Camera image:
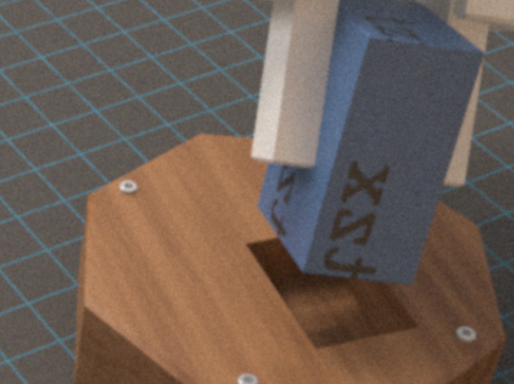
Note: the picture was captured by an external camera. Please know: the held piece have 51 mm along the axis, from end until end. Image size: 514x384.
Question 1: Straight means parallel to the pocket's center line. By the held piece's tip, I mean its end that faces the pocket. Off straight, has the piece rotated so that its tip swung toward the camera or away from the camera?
Toward the camera
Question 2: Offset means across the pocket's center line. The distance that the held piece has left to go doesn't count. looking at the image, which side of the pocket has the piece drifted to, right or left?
left
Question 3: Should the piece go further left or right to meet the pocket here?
right
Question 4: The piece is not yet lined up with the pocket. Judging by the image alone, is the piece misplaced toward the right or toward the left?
Toward the left
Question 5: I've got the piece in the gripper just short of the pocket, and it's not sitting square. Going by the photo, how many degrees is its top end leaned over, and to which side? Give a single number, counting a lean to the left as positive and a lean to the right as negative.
-2°
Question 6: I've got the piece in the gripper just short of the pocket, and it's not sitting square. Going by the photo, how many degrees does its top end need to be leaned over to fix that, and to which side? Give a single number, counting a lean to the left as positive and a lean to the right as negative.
2°
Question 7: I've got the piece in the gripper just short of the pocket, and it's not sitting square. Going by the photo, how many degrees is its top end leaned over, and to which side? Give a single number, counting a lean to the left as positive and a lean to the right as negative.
-2°
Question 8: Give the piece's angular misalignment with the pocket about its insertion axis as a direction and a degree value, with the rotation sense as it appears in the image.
clockwise 13 deg
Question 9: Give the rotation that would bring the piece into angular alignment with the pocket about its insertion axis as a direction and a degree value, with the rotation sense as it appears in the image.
anticlockwise 13 deg
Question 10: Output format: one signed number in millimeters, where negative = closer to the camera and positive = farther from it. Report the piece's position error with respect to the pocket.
-1.7
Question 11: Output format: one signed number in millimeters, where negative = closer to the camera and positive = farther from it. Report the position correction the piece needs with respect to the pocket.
1.7
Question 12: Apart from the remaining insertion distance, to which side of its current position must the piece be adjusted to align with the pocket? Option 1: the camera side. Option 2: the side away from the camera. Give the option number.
2
